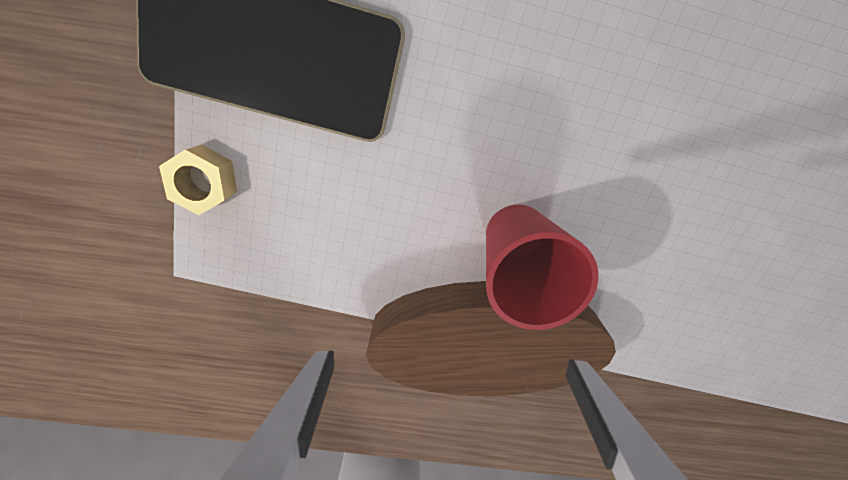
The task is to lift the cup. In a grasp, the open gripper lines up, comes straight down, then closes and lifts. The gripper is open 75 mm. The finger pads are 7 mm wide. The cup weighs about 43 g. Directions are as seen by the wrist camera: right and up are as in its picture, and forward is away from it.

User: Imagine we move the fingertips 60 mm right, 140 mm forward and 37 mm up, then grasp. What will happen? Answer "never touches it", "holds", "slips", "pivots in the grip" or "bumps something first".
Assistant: holds
